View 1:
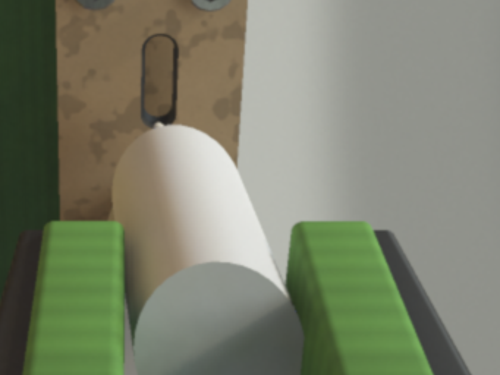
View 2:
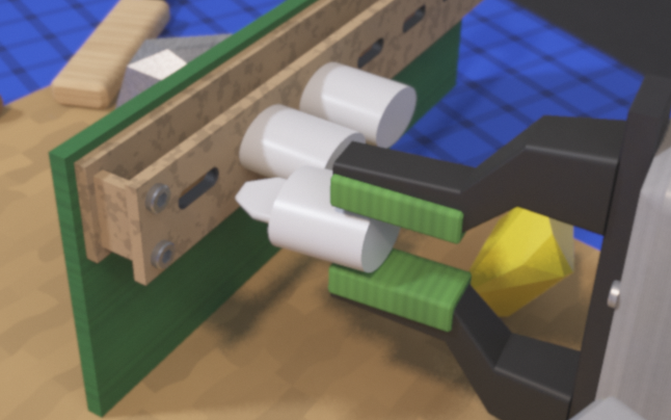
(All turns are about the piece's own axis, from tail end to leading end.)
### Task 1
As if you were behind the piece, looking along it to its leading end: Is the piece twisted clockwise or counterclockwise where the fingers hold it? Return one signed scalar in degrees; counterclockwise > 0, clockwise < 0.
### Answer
14
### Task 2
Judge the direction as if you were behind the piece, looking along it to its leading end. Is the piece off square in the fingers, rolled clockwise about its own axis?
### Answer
No
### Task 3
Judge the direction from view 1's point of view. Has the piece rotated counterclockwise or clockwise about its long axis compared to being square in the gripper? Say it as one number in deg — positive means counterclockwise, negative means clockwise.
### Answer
14
